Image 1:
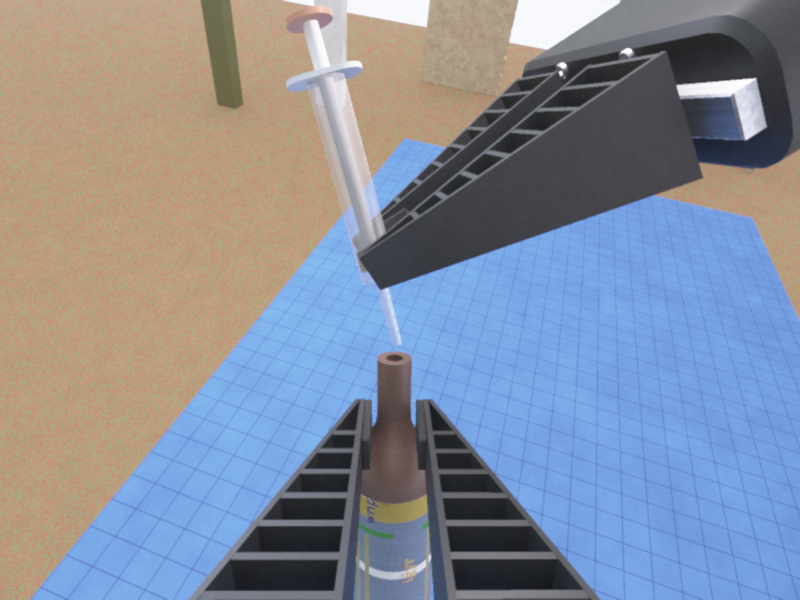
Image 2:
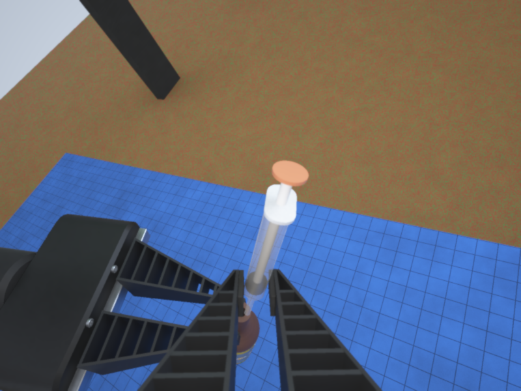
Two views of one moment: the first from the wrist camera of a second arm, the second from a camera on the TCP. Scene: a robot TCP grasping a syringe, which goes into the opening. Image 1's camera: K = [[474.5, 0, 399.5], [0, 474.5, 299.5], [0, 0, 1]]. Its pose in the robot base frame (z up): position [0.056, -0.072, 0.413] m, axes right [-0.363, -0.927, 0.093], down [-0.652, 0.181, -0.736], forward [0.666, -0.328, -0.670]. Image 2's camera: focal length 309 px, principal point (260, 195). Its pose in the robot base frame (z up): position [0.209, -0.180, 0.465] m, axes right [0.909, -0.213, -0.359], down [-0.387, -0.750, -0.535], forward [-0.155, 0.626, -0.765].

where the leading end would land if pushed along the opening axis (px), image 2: (246, 314)
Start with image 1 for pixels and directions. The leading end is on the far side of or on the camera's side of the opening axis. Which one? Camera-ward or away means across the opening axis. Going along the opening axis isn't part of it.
far side
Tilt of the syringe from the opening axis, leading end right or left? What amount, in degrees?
right, 15.2°
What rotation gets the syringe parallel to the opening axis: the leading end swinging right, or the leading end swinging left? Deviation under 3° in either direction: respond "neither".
left
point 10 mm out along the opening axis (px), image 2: (242, 306)
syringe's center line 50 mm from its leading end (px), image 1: (355, 191)
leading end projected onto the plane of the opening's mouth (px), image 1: (397, 354)
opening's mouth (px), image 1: (394, 357)
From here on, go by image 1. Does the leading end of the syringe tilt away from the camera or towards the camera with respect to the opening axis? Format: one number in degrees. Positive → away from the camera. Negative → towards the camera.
-2.7
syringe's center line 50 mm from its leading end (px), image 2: (264, 256)
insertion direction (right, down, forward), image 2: [-0.10, 0.58, 0.81]
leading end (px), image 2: (247, 313)
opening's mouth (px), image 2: (241, 311)
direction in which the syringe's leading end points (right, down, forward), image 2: [-0.19, 0.76, 0.63]
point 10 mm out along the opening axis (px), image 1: (394, 328)
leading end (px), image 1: (397, 343)
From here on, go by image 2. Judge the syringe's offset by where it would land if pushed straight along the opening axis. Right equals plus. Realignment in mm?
-3.1 mm
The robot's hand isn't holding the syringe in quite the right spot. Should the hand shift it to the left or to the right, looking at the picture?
It should shift it to the left.
